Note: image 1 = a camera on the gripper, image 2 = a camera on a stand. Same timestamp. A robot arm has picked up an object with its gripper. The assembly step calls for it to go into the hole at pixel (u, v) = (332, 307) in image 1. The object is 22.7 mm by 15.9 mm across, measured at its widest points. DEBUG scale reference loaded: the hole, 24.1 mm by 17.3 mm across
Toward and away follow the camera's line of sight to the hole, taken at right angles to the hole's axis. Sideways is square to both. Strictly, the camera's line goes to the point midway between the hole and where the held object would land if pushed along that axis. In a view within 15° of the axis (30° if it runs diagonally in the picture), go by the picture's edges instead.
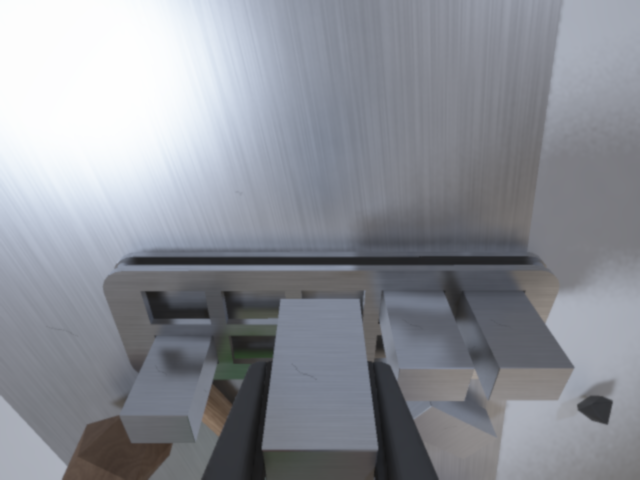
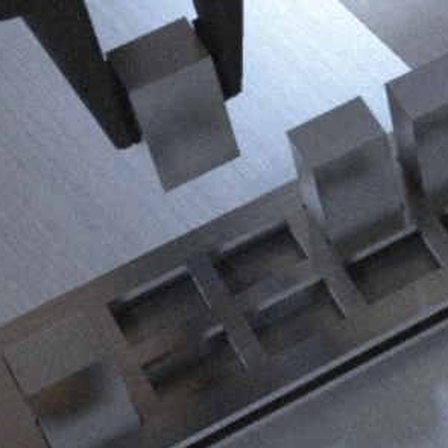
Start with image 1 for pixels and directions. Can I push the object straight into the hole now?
No. Shift the object 4 mm to the right and 21 mm further from the camera. Then slide it straight in.
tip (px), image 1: (319, 318)
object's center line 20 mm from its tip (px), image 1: (319, 373)
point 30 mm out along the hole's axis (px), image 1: (335, 370)
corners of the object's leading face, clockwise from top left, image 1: (280, 298), (359, 298), (356, 337), (283, 337)
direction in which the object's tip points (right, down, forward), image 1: [0.00, -0.54, 0.84]
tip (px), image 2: (191, 155)
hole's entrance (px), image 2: (257, 255)
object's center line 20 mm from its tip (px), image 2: (176, 111)
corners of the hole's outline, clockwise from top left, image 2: (205, 253), (283, 214), (310, 257), (232, 297)
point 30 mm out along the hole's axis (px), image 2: (238, 193)
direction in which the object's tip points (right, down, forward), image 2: [0.00, 0.60, 0.80]
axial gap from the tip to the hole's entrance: 28 mm
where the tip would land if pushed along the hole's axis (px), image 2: (210, 212)
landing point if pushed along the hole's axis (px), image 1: (319, 264)
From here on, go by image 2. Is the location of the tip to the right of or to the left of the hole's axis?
left
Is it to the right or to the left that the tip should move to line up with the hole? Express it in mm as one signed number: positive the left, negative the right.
-9
